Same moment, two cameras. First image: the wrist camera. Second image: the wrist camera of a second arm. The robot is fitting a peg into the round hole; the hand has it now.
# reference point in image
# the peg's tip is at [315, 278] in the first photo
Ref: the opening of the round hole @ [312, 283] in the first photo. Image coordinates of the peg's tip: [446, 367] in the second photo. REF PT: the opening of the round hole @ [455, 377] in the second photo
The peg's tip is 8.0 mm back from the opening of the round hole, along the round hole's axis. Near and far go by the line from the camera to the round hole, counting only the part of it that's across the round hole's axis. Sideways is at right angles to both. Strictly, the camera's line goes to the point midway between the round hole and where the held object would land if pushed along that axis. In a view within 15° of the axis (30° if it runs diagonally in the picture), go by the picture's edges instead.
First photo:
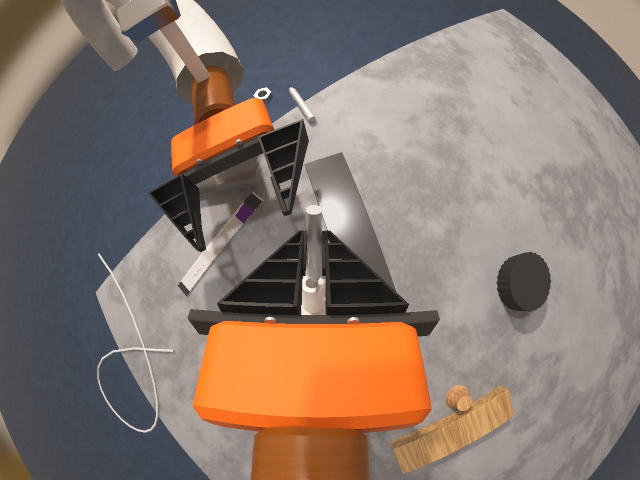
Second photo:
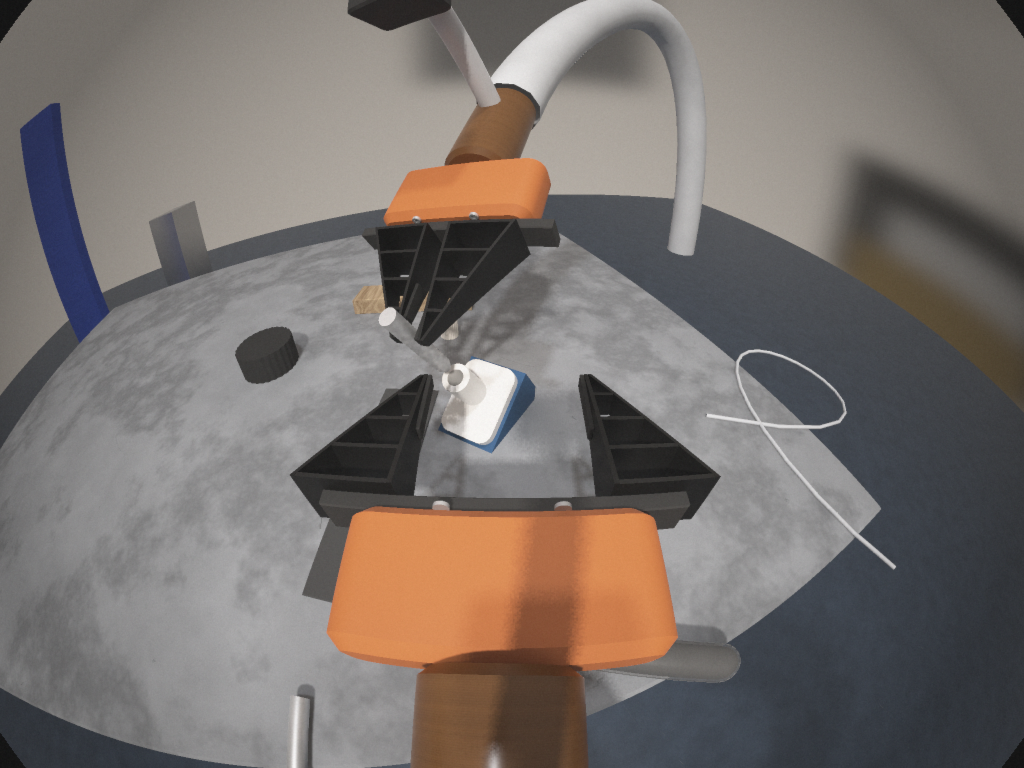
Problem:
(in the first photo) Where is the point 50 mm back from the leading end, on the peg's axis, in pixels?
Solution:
[314, 222]
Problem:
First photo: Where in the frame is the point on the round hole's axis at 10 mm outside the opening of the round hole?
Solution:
[311, 274]
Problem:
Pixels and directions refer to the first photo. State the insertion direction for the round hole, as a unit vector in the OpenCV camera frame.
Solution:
[0.00, 0.75, 0.66]
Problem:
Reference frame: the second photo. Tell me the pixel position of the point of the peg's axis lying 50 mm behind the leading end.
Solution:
[398, 326]
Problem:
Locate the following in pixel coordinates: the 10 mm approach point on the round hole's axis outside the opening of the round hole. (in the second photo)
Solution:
[447, 371]
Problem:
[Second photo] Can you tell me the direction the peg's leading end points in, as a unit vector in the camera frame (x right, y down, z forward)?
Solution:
[0.28, 0.32, 0.91]
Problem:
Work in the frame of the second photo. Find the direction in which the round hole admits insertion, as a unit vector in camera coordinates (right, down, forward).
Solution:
[0.28, 0.31, 0.91]
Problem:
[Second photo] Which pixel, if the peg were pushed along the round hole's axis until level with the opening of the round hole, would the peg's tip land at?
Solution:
[452, 372]
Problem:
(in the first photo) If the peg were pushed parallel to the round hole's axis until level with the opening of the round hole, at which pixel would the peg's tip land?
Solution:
[315, 285]
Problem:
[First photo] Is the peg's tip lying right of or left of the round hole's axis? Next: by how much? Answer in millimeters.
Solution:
Right, 2.4 mm
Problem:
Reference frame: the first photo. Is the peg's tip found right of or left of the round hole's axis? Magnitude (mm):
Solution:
Right, 2.4 mm
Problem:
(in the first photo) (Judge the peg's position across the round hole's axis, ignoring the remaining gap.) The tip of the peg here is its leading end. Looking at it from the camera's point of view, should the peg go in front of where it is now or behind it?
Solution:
behind
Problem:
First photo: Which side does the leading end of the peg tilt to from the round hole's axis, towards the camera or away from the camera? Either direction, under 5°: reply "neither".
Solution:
neither
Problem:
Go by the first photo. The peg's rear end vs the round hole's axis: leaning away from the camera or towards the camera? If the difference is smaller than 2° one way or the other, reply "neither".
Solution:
neither
